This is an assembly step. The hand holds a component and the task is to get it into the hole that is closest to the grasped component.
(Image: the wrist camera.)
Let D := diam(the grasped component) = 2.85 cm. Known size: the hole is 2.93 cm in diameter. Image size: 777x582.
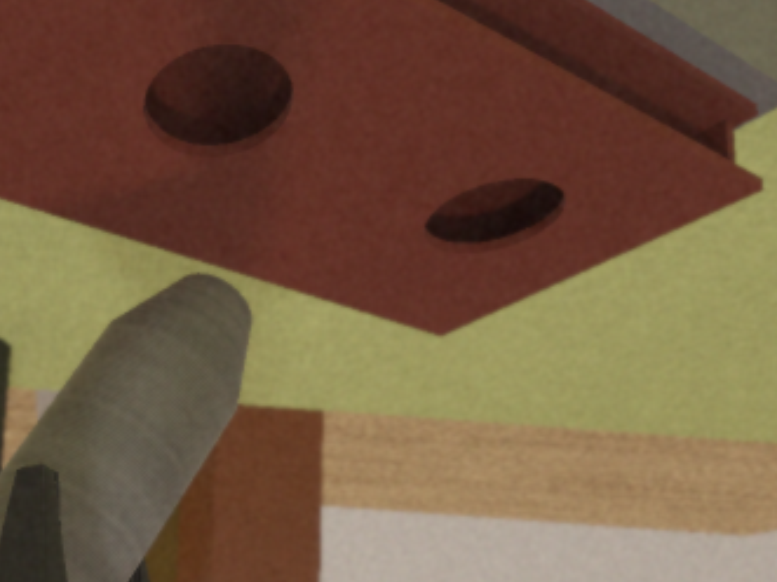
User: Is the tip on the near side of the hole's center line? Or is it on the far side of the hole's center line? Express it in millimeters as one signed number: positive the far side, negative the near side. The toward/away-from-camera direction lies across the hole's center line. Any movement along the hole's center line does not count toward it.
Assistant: 0.6
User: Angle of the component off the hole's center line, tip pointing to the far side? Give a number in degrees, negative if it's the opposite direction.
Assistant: 15
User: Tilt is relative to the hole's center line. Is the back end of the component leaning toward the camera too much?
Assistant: Yes
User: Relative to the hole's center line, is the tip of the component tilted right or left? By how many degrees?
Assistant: 26° right
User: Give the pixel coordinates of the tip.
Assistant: (212, 308)
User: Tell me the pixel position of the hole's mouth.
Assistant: (216, 106)
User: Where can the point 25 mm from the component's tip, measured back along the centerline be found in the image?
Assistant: (147, 404)
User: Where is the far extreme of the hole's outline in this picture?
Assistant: (215, 157)
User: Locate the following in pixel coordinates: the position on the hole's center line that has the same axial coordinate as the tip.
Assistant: (208, 306)
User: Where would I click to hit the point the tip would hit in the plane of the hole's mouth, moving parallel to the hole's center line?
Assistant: (221, 108)
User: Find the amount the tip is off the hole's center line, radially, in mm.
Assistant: 1.1
